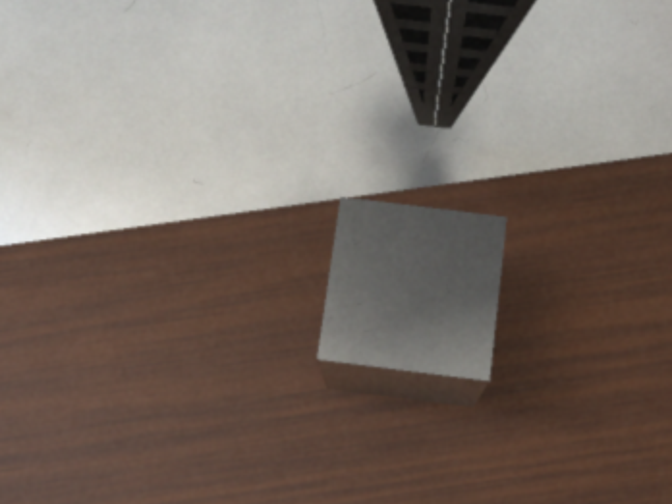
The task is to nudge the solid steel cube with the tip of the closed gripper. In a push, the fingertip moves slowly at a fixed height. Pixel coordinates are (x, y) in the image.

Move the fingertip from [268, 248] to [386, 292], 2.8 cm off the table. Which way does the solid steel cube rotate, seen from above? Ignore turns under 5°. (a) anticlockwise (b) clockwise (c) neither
c
